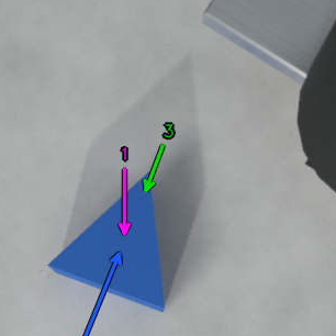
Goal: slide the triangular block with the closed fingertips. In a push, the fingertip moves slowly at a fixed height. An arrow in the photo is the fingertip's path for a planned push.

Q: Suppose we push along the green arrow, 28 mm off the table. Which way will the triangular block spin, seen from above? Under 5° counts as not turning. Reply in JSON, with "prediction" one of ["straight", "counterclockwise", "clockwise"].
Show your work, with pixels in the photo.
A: The push goes from (162, 145) to (146, 189).
In the photo, it goes mostly down.
The center of mass is at (121, 252).
The push's line passes through the center of mass.
Pushing down, through the center of mass, slides it with almost no turn.
Answer: {"prediction": "straight"}
